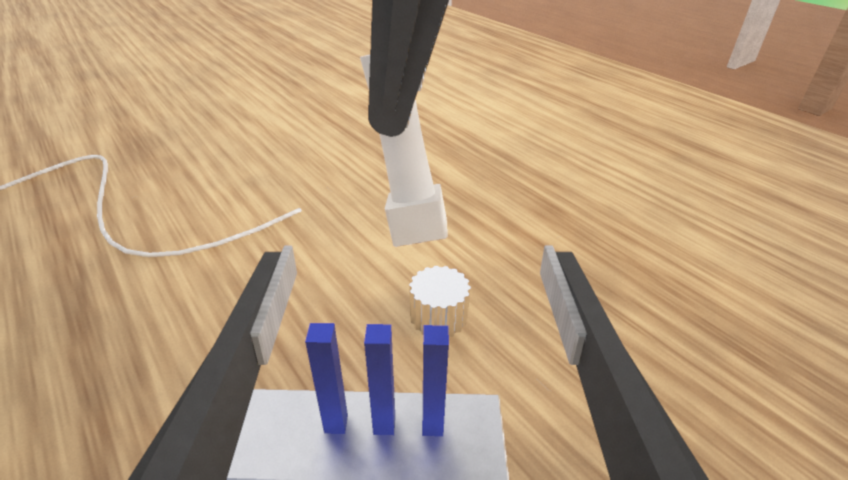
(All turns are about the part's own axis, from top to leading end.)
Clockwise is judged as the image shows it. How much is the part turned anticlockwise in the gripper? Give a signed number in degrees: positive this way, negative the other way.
17

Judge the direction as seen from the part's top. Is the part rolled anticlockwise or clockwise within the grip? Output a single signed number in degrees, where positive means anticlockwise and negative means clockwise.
17
